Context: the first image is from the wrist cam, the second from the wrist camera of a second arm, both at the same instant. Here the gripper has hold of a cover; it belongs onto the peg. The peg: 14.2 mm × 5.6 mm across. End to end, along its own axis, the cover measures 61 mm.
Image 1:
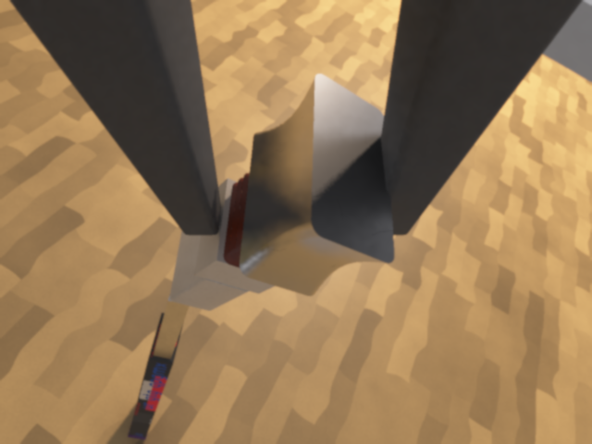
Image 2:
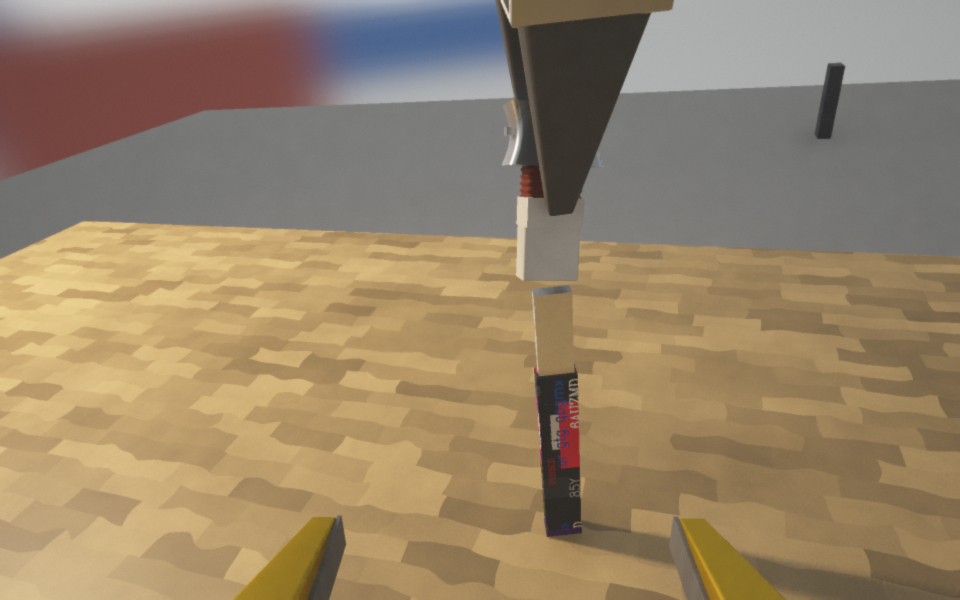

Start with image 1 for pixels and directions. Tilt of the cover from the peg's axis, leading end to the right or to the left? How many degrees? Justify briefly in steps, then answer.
Leading end at [196, 269]
50 mm back along its center line: [313, 190]
If it were straight, that would be at [242, 131]
The difference has a component of 84.9 px to the right
At about 5.27 px/mm, that's 84.9 / 5.27 = 16.1 mm
Its tail end leans asin(16.1 / 50) = 19° that way, so its leading end points to the left
Answer: left, 19 degrees
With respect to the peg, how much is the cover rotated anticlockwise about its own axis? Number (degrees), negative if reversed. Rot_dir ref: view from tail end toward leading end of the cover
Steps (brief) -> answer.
Across its leading end, its midline runs from [175, 263] to [216, 275]
Matched to the peg, that would run from [176, 260] to [215, 277]
So it's rolled about 7° anticlockwise
Answer: 7
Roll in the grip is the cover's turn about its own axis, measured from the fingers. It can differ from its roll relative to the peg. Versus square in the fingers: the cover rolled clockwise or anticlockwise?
clockwise
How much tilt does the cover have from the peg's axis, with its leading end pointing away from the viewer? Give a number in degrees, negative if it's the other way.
7
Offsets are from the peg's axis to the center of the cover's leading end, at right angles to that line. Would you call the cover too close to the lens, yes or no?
No
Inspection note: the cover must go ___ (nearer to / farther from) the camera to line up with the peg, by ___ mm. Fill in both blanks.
Nearer to, 1.6 mm
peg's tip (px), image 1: [185, 280]
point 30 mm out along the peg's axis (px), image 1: [205, 212]
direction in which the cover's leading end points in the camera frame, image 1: [-0.60, 0.37, 0.71]
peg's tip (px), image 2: [551, 290]
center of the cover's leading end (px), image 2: [546, 278]
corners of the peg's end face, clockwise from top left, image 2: [531, 289], [569, 284], [572, 292], [533, 296]
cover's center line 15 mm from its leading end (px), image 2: [548, 237]
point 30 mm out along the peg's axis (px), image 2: [548, 214]
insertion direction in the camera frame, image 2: [0.10, 0.86, 0.50]
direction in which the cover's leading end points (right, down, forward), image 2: [-0.02, 0.98, 0.20]
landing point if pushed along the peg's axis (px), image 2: [547, 288]
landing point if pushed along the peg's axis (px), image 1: [193, 277]
